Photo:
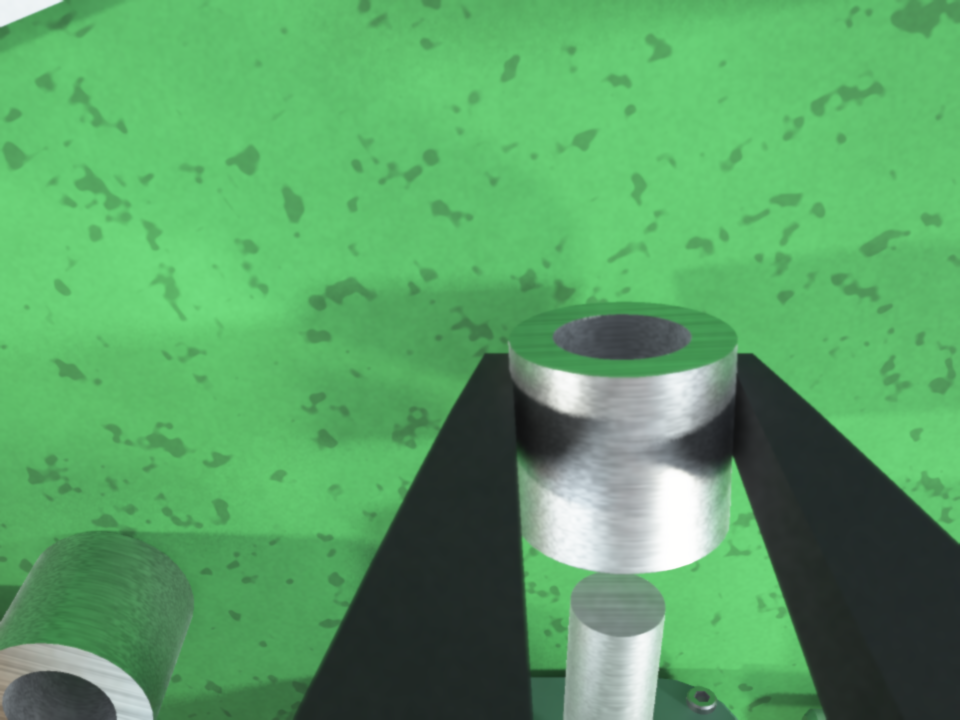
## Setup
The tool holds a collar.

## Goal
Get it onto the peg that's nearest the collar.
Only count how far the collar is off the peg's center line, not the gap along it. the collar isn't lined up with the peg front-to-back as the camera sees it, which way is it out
back, away from the camera
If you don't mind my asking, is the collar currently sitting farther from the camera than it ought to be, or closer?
farther
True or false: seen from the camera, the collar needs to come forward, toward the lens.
True
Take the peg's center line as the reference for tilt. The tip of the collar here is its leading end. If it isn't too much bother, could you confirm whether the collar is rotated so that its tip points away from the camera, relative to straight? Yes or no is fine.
No
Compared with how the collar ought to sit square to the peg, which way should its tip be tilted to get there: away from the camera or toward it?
Away from the camera
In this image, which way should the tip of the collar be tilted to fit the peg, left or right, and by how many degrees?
Left, 4.2 degrees
